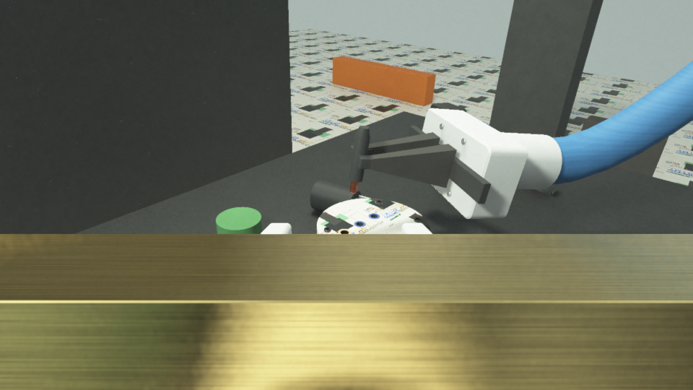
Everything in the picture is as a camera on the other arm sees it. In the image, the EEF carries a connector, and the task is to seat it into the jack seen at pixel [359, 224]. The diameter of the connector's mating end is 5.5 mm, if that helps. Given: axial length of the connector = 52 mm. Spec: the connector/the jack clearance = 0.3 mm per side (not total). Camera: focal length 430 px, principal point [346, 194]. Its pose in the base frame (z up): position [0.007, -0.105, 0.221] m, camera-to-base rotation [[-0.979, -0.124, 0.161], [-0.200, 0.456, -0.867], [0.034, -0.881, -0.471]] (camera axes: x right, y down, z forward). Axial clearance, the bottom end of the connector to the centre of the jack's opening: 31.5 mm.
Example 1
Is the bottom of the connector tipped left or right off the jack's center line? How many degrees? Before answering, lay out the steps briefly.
Bottom at [353, 192]
50 mm back along its center line: [363, 129]
If it were straight, that would be at [355, 129]
The difference has a component of 7.9 px right
At about 1.41 px/mm, that's 7.9 / 1.41 = 5.6 mm
Its top leans asin(5.6 / 50) = 6° that way, so its bottom points left
Answer: Left, 6°

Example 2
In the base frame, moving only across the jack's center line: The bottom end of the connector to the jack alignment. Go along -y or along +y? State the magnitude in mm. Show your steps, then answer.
Move right ≈ 6.6 mm, along [-0.99, -0.15, 0.00]
Move to the far side ≈ 5.3 mm, along [0.15, -0.99, 0.00]
y: 6.6 × -0.15 + 5.3 × -0.99 = -6.2 mm
Answer: -y, 6.2 mm

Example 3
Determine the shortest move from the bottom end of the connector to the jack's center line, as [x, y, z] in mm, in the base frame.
[-5.7, -6.2, 0.0]

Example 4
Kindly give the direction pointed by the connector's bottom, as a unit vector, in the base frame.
[0.10, 0.06, -0.99]

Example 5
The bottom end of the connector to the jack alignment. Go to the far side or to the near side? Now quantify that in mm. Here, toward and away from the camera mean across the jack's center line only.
Far side, 5.3 mm

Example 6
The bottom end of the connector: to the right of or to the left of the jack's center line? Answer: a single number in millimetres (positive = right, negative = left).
-6.6

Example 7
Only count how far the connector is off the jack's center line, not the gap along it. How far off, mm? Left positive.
6.6 mm

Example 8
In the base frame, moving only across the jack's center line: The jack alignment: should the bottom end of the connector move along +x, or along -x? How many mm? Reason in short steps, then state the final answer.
Move right ≈ 6.6 mm, along [-0.99, -0.15, 0.00]
Move to the far side ≈ 5.3 mm, along [0.15, -0.99, 0.00]
x: 6.6 × -0.99 + 5.3 × 0.15 = -5.7 mm
Answer: -x, 5.7 mm

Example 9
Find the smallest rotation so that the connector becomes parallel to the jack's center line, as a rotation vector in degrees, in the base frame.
[-3, 6, 0]
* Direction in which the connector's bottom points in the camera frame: [-0.15, 0.89, 0.44]
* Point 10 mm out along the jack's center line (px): [360, 213]
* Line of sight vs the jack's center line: 58°
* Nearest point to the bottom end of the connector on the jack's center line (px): [361, 189]
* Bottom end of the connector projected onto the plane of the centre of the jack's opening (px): [351, 227]
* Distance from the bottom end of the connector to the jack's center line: 8.5 mm
